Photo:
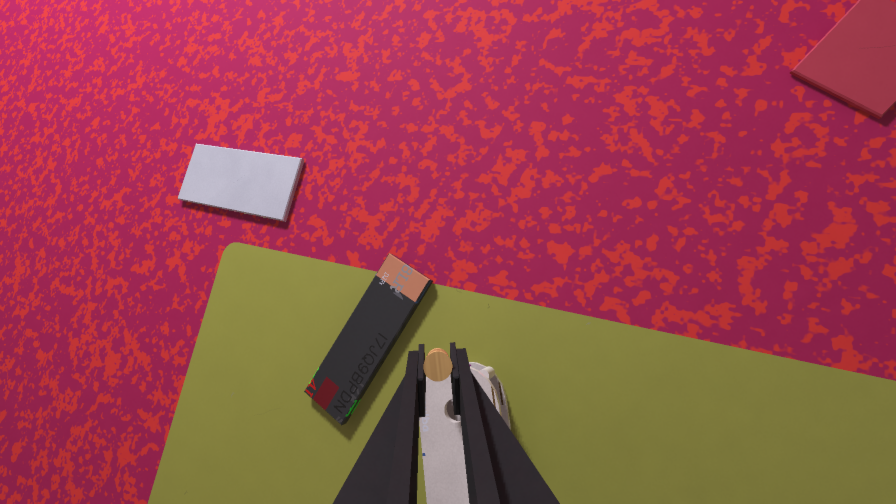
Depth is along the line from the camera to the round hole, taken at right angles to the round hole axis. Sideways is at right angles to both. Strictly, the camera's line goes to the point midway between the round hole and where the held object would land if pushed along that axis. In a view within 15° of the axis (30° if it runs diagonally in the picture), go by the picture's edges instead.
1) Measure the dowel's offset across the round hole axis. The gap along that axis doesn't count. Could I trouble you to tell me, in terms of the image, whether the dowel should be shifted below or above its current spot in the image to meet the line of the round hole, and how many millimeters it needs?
Below, 21 mm
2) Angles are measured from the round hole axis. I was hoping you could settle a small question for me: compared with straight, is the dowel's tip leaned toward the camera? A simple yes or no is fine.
No
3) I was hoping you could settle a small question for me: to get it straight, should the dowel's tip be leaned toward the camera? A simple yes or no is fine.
Yes
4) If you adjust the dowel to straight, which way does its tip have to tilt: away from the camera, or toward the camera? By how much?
Toward the camera, 18 degrees
